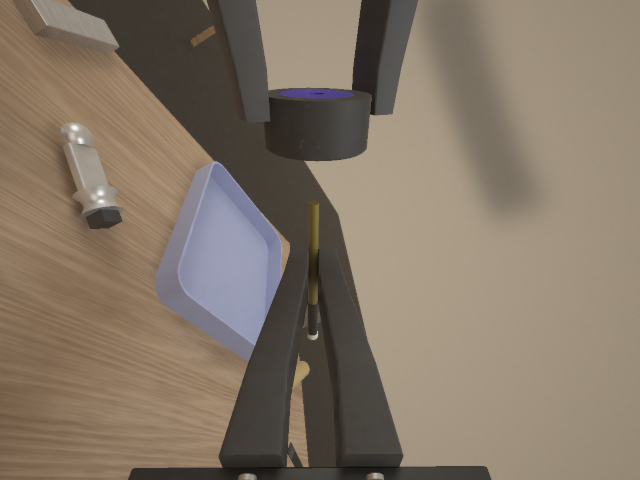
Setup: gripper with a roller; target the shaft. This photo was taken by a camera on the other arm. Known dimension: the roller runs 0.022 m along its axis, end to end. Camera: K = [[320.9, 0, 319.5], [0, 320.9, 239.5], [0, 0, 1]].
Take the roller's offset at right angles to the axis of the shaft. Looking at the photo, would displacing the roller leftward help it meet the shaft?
Yes
